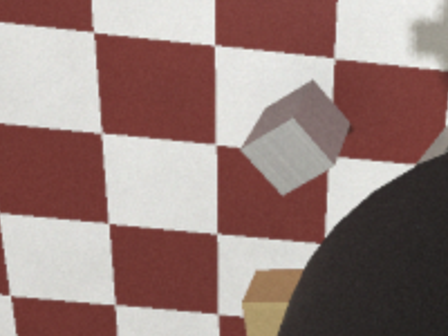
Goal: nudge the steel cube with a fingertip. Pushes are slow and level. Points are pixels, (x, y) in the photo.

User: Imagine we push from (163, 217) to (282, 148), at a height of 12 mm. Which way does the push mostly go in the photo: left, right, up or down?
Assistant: right

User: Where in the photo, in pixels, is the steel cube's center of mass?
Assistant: (298, 135)

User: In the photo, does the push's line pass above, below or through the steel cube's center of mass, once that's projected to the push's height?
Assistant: Through it

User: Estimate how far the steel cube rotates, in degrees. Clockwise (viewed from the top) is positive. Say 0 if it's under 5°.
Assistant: 0
